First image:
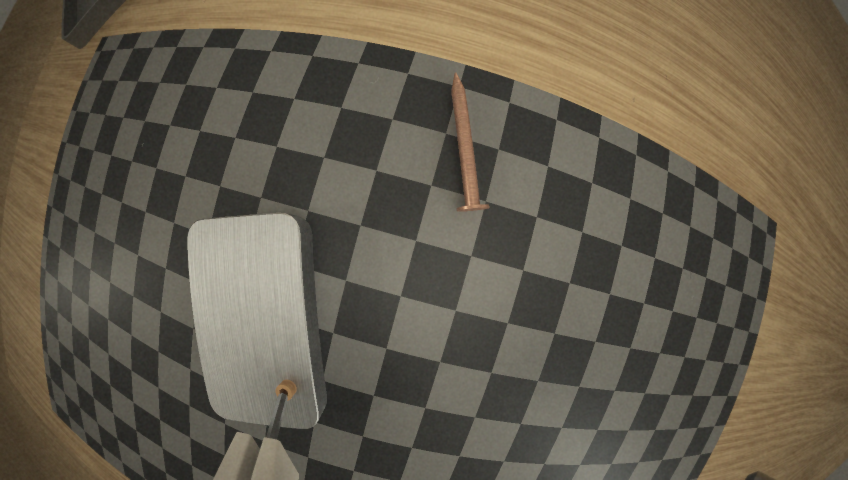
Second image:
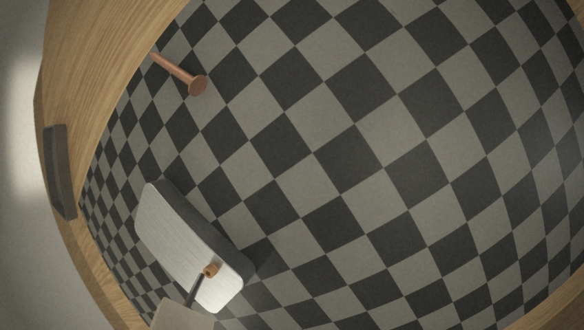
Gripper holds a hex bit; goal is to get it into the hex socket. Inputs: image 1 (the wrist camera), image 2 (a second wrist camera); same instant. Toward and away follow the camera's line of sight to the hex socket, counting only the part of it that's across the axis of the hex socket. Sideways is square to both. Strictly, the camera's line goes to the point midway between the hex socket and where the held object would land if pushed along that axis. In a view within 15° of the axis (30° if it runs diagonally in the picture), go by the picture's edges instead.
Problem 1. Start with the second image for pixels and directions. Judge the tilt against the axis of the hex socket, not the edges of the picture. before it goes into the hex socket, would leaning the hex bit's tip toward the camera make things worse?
no
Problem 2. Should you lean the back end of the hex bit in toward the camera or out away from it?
away
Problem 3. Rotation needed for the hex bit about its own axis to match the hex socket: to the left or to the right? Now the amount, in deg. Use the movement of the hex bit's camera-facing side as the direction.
Can't tell exactly from this view: somewhere between 20° left and 9° right. I'd look again from closer, or from another side.
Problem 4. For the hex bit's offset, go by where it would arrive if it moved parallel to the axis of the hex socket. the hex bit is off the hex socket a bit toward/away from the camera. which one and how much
toward, 1.5 mm
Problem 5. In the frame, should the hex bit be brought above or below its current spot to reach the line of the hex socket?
Below
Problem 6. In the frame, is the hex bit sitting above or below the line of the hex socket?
Above
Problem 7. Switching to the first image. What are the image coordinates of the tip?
(283, 396)
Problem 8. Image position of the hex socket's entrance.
(283, 393)
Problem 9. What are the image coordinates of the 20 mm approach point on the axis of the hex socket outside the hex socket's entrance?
(260, 420)
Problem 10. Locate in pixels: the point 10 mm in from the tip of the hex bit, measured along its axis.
(277, 417)
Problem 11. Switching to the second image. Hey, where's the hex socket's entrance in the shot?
(207, 273)
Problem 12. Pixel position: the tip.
(202, 274)
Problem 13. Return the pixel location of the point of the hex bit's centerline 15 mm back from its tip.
(191, 296)
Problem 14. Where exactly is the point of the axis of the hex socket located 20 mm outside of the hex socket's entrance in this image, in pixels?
(181, 295)
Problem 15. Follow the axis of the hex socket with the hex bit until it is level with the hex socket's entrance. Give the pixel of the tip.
(207, 270)
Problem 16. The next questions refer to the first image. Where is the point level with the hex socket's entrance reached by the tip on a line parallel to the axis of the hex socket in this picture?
(287, 390)
